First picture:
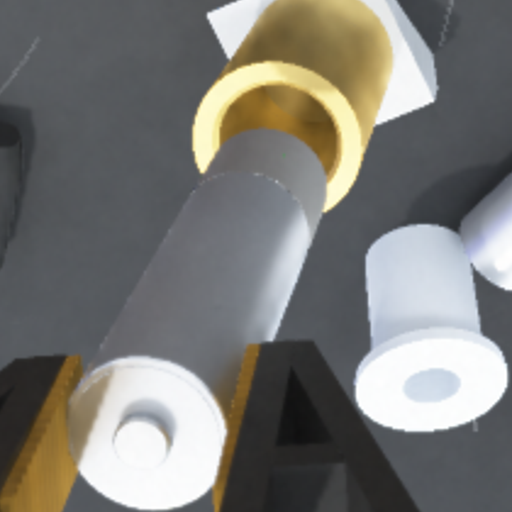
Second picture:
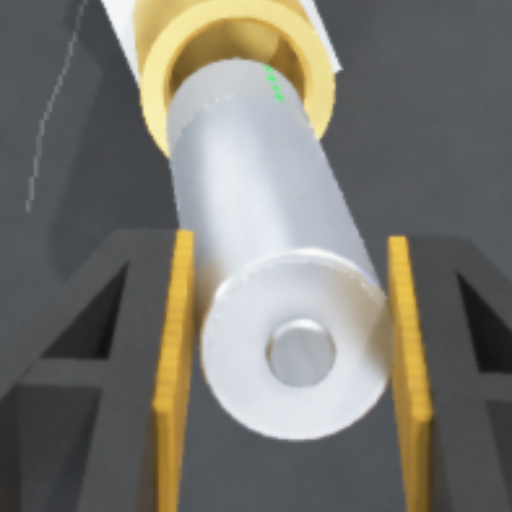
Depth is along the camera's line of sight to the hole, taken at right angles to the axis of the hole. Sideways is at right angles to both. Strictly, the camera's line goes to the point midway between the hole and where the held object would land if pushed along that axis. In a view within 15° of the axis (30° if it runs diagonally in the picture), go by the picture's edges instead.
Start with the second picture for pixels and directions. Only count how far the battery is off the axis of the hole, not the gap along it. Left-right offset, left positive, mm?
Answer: 1.3 mm
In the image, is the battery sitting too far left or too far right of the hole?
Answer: Left
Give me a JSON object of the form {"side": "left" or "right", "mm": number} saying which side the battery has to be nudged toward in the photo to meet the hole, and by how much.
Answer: {"side": "right", "mm": 1.3}
